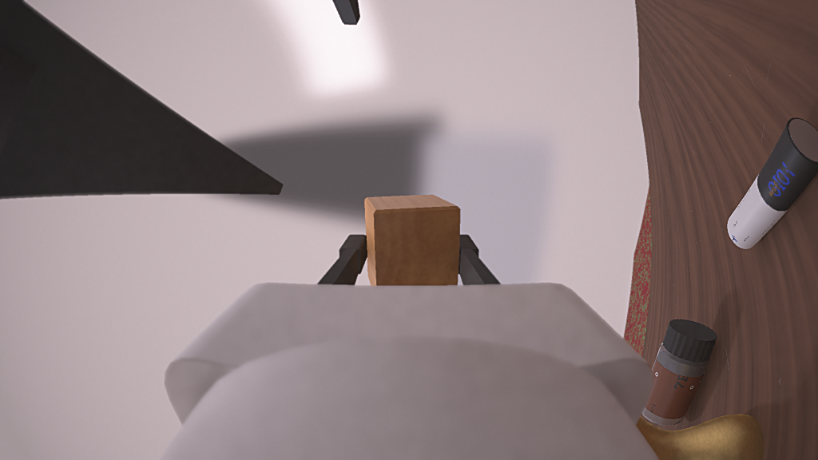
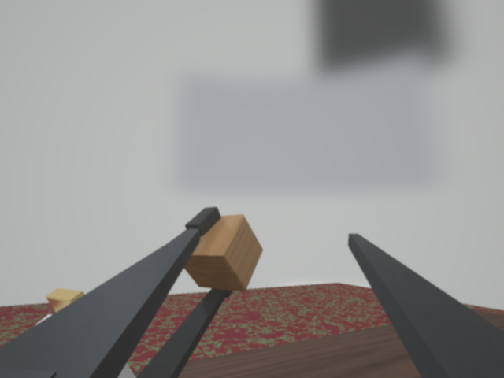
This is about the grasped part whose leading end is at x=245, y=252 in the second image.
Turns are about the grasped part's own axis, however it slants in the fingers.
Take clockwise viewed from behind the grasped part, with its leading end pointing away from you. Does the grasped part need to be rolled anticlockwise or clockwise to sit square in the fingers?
anticlockwise

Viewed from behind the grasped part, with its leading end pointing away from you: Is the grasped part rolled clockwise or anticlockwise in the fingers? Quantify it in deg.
13.2 deg clockwise

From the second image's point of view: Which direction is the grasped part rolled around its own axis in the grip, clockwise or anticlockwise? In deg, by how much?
13.2 deg anticlockwise

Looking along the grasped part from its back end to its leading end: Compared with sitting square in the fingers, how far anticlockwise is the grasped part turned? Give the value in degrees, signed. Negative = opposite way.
-13.2
